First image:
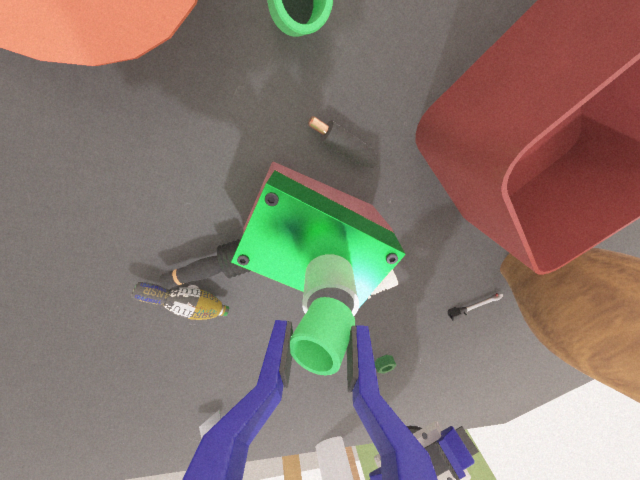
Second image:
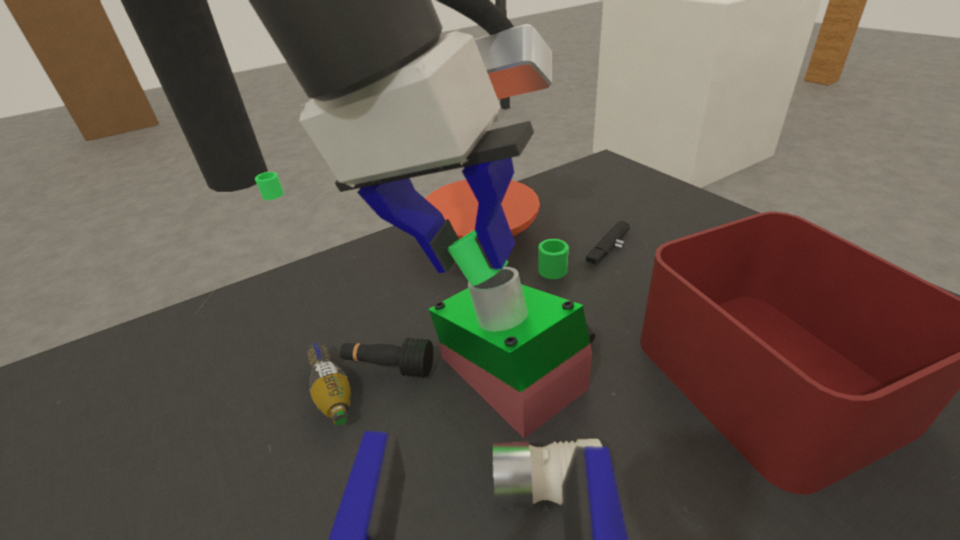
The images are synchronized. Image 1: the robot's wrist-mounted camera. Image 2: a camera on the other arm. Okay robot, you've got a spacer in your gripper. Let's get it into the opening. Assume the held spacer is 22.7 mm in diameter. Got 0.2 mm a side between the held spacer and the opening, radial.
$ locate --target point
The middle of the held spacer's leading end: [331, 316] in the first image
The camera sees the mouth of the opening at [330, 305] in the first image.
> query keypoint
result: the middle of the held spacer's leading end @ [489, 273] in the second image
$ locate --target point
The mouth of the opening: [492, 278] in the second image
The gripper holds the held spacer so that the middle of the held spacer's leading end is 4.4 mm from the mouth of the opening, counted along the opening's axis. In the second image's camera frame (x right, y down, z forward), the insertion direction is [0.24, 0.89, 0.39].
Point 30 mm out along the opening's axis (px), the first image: [333, 364]
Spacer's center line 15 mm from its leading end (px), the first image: [319, 341]
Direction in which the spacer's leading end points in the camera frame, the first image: [0.38, -0.44, 0.82]
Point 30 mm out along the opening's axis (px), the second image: [478, 225]
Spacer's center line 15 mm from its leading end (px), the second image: [474, 249]
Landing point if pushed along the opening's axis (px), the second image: [491, 280]
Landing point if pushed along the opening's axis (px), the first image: [331, 309]
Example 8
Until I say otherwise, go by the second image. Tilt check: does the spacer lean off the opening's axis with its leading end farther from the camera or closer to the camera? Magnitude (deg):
13.1 degrees closer
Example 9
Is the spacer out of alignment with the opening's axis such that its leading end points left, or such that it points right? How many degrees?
17.8 degrees right
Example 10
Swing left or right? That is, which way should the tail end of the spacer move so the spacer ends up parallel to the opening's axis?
Right
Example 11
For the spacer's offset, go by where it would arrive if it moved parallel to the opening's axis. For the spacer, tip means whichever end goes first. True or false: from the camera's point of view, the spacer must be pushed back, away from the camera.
True
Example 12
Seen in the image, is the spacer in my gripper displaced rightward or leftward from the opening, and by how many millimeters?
Leftward, 1 mm
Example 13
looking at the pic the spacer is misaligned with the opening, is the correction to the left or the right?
to the right
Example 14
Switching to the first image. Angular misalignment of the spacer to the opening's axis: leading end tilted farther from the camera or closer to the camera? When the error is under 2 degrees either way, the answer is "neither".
Farther
